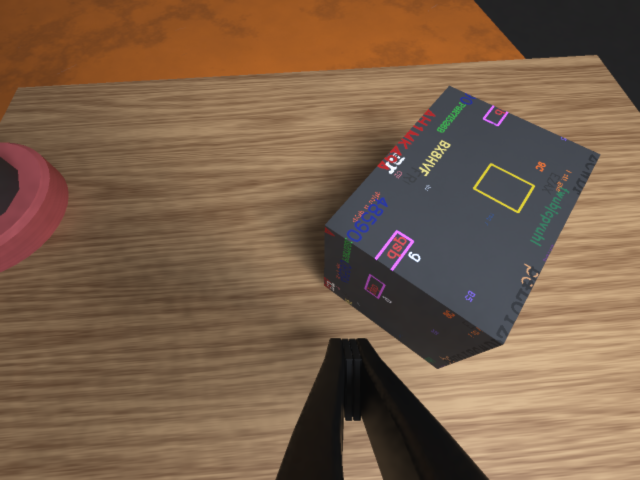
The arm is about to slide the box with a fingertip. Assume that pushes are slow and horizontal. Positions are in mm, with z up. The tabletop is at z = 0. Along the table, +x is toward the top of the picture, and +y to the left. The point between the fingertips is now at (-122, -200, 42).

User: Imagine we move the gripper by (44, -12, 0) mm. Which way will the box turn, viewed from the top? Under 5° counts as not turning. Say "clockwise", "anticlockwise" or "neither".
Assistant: clockwise

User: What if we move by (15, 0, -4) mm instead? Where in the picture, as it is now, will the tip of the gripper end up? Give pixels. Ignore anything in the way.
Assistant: (346, 327)
